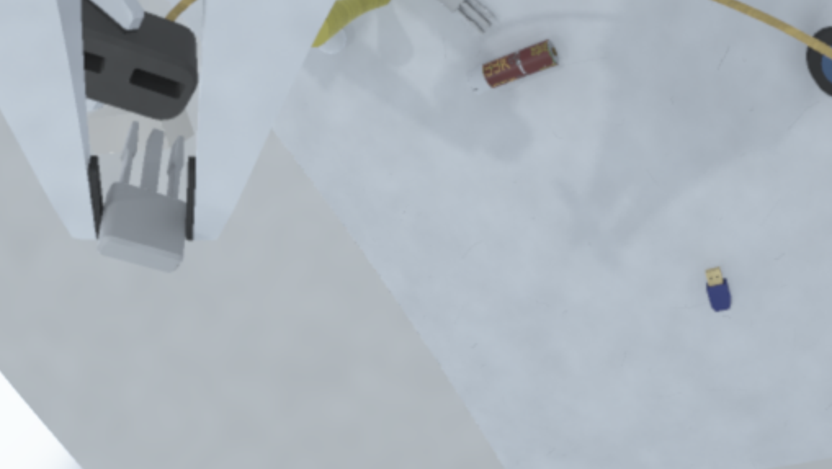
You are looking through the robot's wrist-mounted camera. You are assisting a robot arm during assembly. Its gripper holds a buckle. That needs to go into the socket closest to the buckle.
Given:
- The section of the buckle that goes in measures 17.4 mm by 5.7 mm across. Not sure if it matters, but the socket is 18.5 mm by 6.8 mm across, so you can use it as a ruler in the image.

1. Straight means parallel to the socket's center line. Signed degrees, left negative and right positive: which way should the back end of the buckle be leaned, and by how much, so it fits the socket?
+4°

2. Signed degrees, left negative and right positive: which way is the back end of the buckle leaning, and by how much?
-4°

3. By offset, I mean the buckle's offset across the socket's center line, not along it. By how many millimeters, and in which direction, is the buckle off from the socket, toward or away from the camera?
2.6 mm toward the camera

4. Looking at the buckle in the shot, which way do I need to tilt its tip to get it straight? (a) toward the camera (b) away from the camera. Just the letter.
b

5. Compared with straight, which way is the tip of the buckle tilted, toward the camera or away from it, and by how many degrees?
Toward the camera, 7°

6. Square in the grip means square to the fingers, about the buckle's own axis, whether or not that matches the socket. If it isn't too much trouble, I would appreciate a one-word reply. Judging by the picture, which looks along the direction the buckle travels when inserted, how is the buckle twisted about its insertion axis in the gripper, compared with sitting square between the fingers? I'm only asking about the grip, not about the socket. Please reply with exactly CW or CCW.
CW

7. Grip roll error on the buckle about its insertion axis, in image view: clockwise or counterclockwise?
clockwise
